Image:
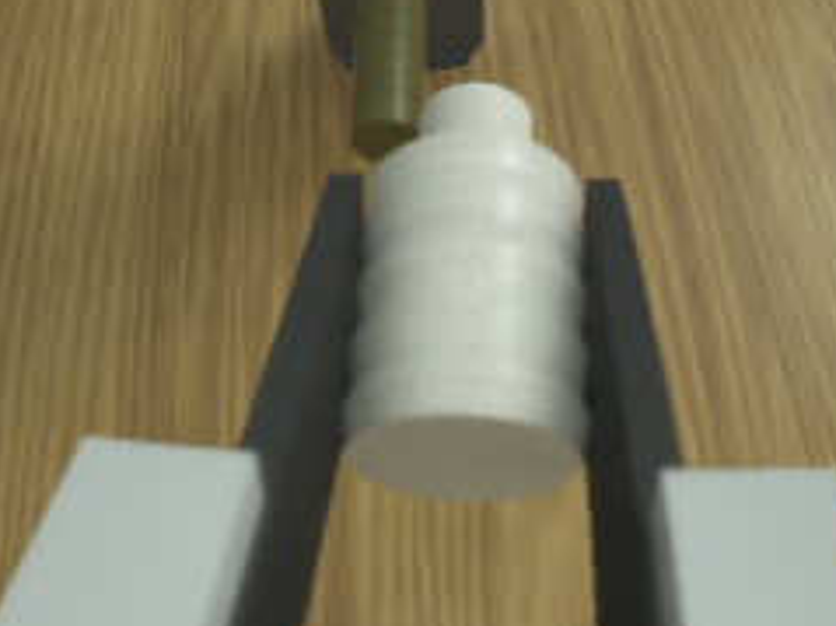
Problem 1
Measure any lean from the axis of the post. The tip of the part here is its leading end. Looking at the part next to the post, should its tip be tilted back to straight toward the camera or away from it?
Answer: Its tip should be tilted back toward the camera.
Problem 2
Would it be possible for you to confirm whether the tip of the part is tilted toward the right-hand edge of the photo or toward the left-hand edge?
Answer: It is tilted toward the right-hand edge.
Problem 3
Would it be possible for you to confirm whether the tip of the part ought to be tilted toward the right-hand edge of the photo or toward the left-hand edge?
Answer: It ought to be tilted toward the left-hand edge.
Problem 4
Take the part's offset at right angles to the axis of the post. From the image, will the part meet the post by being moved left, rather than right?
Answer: Yes
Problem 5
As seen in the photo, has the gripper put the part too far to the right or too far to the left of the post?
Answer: It has put it too far to the right.
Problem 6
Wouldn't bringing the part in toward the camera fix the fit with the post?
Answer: No
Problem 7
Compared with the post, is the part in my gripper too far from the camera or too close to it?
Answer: It's too close to the camera.
